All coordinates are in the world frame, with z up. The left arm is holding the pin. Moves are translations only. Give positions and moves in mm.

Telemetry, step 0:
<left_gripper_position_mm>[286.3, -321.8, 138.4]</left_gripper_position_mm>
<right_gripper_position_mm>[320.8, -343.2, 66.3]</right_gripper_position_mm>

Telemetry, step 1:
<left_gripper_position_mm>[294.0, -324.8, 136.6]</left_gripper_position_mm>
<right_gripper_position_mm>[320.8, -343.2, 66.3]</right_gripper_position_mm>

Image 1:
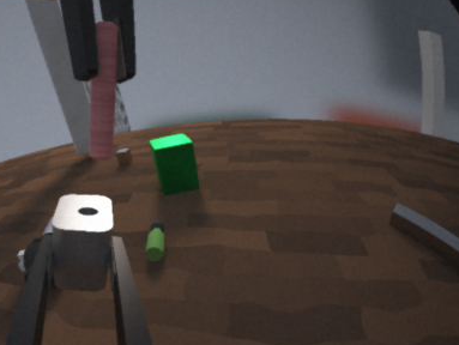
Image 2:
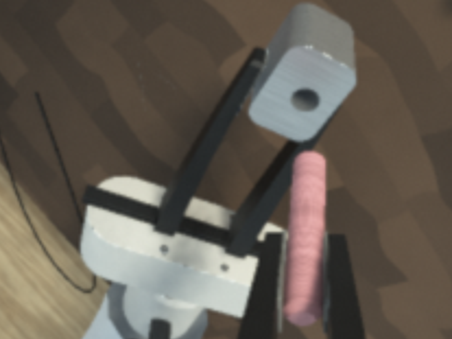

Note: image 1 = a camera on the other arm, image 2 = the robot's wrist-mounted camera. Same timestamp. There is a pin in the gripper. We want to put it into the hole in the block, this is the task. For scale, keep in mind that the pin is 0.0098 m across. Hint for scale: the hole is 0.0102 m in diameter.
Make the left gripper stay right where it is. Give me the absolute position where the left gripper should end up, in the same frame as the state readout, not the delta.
[294.0, -324.8, 136.6]
